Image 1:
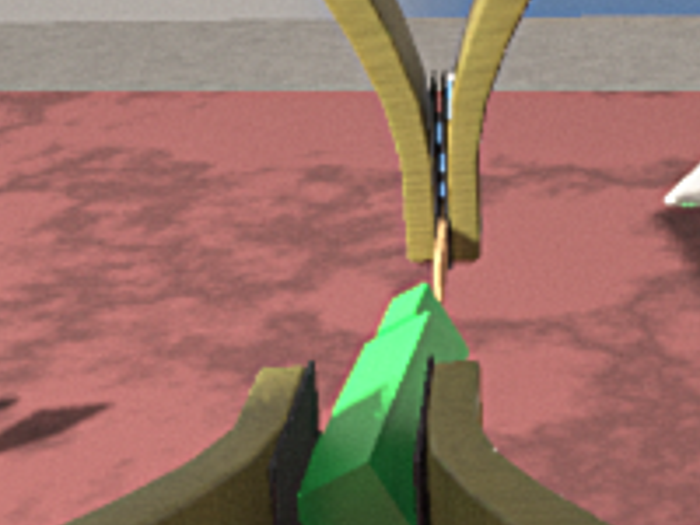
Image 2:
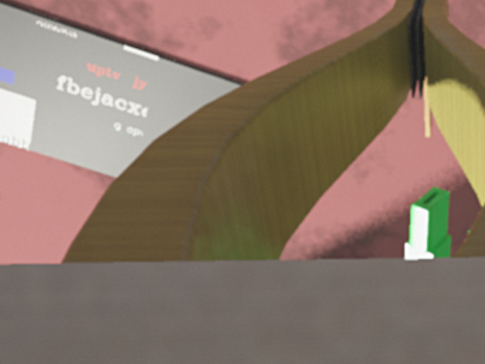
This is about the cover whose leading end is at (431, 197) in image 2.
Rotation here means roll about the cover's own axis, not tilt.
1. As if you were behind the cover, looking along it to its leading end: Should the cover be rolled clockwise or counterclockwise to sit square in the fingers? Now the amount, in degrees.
28 deg clockwise
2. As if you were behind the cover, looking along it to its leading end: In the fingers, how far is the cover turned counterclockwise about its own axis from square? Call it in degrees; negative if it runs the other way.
28
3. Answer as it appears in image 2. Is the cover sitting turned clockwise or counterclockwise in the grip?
Clockwise
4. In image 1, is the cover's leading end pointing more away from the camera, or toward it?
Away
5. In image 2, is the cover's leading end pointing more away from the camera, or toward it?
Toward
